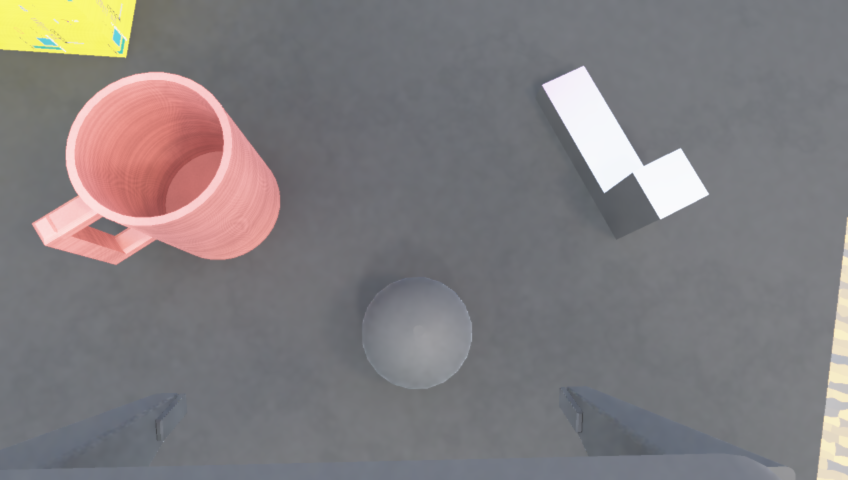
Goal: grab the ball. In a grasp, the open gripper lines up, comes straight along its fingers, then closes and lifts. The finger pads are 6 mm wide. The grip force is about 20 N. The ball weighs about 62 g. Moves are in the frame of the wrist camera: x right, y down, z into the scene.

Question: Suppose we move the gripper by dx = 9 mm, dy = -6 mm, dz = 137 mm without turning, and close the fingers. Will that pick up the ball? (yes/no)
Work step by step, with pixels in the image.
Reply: Open fingertips: [317, 313] and [510, 311]
Their height above the table: 21 mm
Way in: clear.
The fingers overlap it by 40 mm from their tips.
Width at the pads: 57 mm
Once gripped, the pads press on it about 10° from head-on.
Weight: about 62 g
Center of mass: [416, 332]
The pads can hold that.
Answer: yes

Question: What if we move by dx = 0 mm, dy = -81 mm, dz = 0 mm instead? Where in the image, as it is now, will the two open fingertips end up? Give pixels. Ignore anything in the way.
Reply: [187, 115] and [558, 118]

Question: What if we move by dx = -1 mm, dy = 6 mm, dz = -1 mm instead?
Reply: [183, 425] and [557, 418]

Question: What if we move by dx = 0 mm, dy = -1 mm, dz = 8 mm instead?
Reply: [199, 390] and [551, 385]

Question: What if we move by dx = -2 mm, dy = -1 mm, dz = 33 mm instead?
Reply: [223, 369] and [528, 365]

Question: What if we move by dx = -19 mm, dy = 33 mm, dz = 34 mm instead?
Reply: [178, 466] and [480, 459]

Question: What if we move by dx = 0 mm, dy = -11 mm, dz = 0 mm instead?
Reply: [187, 364] and [558, 358]

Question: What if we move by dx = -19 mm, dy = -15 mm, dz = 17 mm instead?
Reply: [152, 337] and [487, 333]
